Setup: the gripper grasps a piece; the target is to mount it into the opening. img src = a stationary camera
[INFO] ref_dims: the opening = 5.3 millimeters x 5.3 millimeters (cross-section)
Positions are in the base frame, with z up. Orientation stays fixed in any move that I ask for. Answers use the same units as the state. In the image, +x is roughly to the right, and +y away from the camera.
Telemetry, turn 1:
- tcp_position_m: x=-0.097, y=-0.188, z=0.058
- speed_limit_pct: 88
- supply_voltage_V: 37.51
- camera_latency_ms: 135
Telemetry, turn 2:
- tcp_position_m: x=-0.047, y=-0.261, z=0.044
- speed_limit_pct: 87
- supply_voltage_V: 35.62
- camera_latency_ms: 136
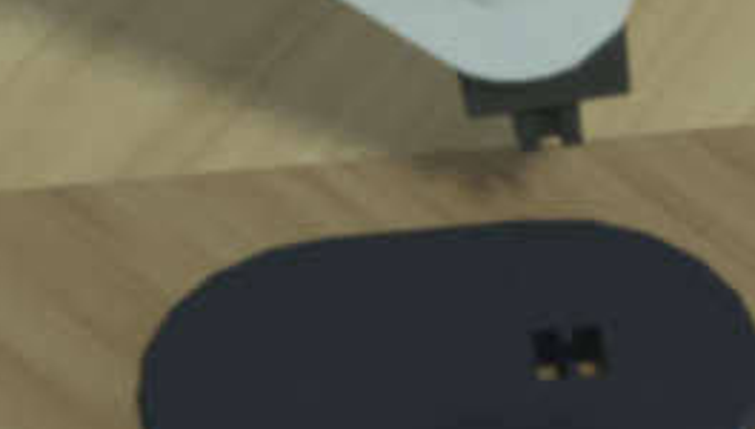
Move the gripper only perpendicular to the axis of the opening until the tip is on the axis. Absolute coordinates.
x=-0.046, y=-0.266, z=0.044
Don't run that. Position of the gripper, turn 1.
x=-0.097, y=-0.188, z=0.058
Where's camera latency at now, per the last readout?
136 ms
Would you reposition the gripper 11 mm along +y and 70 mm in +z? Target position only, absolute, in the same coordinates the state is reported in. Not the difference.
x=-0.047, y=-0.250, z=0.114
